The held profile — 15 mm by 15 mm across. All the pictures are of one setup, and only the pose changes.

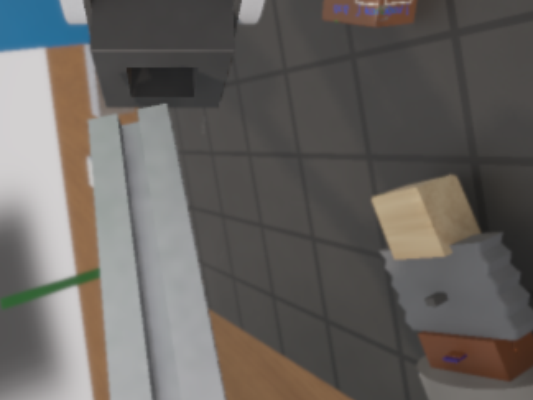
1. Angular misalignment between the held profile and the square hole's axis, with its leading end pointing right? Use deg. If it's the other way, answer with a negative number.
-8
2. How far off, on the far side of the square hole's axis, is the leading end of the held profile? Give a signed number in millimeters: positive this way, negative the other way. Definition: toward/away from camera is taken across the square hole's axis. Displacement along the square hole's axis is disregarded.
-7.6
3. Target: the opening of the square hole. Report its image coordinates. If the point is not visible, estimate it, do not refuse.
(162, 83)
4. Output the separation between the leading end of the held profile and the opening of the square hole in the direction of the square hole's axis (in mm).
14.6

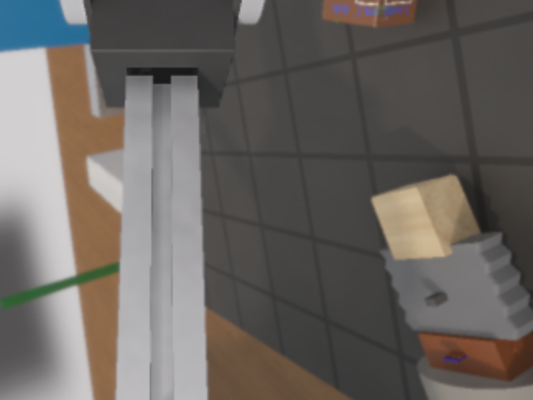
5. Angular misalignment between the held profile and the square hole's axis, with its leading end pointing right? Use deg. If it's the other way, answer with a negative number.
0
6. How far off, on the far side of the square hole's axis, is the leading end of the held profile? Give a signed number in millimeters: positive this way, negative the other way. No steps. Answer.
0.1
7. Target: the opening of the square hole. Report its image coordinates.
(162, 83)
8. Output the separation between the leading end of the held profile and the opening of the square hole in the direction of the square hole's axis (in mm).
1.8

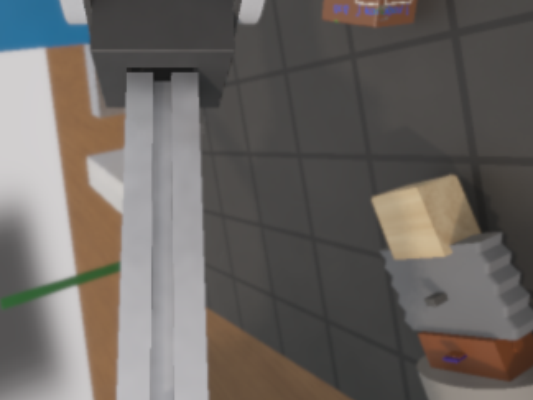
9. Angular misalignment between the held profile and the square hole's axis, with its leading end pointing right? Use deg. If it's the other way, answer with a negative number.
0
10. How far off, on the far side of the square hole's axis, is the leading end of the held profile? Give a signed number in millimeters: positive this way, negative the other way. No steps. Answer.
0.0
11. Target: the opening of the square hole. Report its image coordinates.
(162, 83)
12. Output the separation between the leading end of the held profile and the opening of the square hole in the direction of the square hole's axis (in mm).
1.2

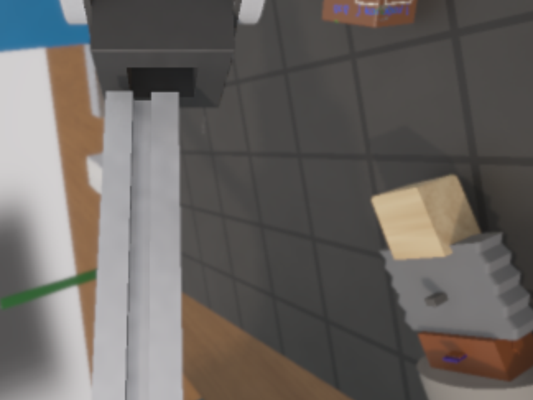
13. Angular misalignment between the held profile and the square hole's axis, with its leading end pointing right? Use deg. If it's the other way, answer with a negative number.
0
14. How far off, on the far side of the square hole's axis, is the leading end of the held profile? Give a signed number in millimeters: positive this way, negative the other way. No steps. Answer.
0.2
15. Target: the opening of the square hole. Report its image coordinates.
(162, 83)
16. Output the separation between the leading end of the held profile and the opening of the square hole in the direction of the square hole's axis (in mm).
5.5

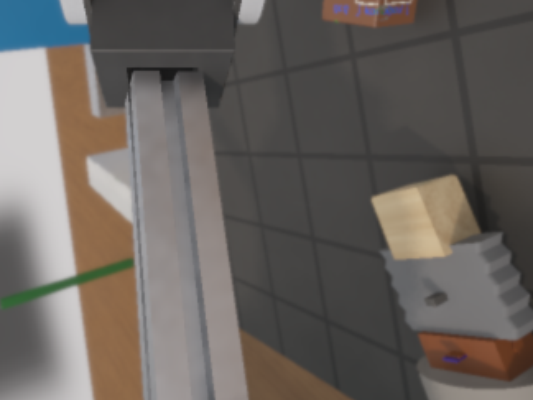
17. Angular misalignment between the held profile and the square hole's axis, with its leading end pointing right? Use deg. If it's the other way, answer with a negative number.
-5
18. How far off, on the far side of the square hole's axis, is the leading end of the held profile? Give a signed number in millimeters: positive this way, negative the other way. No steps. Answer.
0.0
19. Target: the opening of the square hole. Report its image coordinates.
(162, 83)
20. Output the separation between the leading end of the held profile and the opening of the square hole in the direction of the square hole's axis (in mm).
1.1

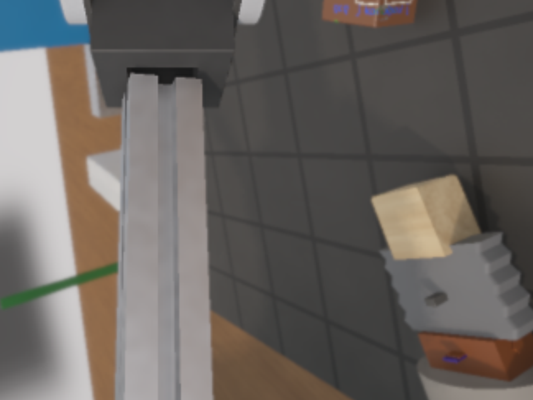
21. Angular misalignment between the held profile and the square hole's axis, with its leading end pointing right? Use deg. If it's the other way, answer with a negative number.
0
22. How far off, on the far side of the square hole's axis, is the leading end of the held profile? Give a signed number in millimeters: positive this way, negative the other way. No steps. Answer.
-1.6
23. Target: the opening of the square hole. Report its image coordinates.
(162, 83)
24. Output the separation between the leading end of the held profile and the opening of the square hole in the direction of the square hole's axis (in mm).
2.5

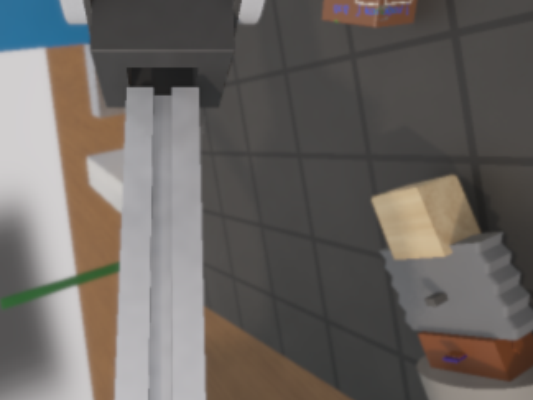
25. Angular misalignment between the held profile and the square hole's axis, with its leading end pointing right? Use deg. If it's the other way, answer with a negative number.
0
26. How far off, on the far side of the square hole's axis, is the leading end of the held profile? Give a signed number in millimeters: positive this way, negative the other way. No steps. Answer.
0.1
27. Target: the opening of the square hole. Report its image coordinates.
(162, 83)
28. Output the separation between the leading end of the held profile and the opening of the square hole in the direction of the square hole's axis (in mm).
4.5
